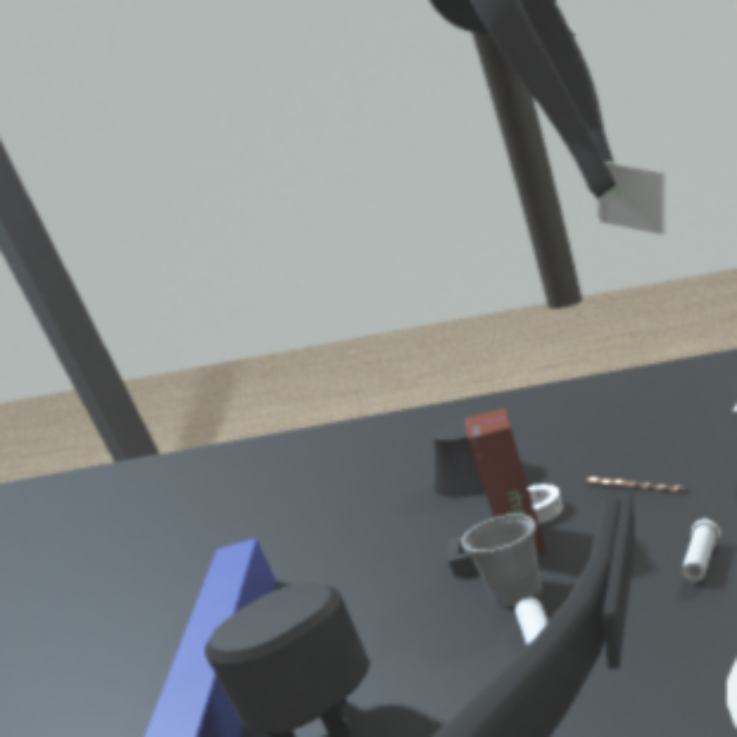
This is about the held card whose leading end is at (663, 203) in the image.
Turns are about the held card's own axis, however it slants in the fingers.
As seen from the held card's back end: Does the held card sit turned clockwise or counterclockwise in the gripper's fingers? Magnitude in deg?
Clockwise, 32°
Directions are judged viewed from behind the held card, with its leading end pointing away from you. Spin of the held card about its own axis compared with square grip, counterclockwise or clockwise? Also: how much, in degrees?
Clockwise, 32°
